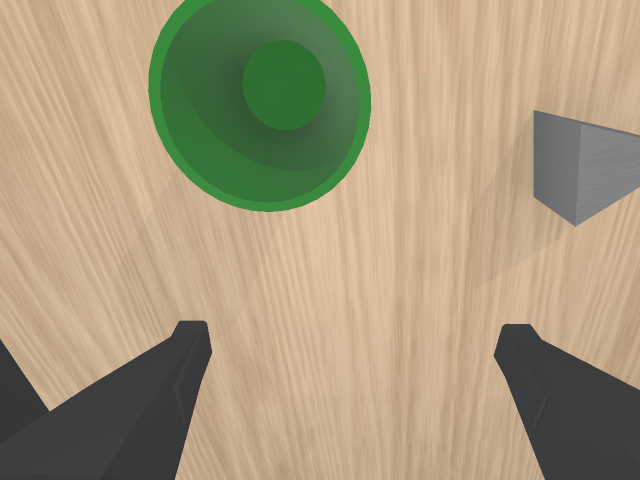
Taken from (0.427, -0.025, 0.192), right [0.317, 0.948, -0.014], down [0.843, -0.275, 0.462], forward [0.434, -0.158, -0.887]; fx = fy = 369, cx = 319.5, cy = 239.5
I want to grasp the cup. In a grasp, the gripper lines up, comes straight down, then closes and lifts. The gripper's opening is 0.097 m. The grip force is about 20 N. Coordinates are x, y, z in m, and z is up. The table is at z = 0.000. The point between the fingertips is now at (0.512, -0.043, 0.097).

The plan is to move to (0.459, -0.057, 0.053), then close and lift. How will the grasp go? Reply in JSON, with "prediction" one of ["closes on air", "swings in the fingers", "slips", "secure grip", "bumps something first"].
{"prediction": "secure grip"}

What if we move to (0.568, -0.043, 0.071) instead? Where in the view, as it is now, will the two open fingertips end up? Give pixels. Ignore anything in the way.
(279, 385) and (487, 388)

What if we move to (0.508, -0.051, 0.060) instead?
(212, 274) and (440, 276)

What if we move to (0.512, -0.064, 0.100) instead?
(150, 359) and (437, 362)
